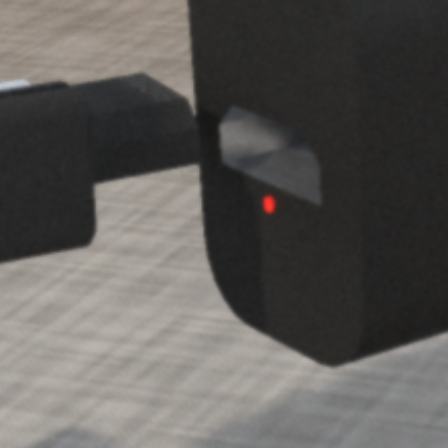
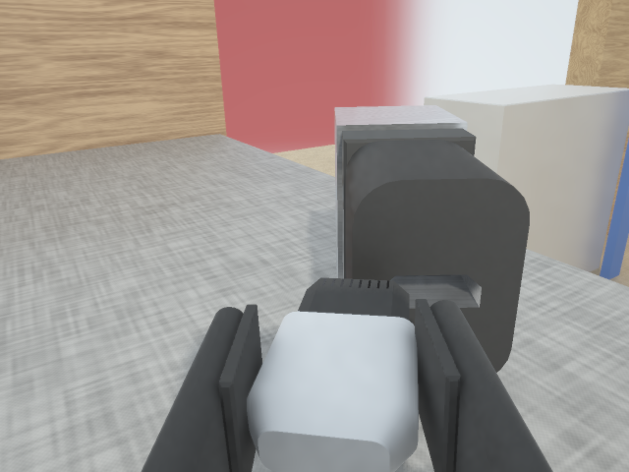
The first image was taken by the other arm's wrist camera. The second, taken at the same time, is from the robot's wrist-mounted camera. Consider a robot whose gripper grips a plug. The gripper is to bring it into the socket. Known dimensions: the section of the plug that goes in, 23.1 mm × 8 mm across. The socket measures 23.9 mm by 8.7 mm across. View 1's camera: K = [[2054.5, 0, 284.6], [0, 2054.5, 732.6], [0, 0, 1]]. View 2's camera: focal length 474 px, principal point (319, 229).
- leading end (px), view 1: (168, 113)
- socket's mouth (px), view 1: (268, 151)
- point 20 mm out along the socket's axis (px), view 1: (138, 184)
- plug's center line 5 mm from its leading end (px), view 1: (134, 120)
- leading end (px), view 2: (357, 294)
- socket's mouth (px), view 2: (430, 291)
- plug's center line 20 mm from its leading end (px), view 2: (345, 347)
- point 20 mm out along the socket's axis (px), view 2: (450, 341)
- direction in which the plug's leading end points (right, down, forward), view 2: [0.18, -0.37, 0.91]
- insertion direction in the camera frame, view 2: [0.02, -0.36, 0.93]
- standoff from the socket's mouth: 4.8 mm
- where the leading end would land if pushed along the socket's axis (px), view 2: (355, 284)
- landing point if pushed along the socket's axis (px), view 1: (197, 106)

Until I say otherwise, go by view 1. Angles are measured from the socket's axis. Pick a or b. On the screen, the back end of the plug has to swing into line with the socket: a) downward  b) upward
a

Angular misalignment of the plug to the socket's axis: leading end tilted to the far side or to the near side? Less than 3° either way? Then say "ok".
near side

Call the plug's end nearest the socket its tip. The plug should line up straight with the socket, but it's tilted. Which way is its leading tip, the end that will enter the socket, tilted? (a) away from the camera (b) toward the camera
b

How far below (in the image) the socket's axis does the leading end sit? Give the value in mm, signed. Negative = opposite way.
-7.8

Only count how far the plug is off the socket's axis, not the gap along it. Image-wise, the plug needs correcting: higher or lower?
Lower

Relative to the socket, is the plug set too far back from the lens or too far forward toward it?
Too far back from the lens, 15.8 mm.

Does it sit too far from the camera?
Yes.
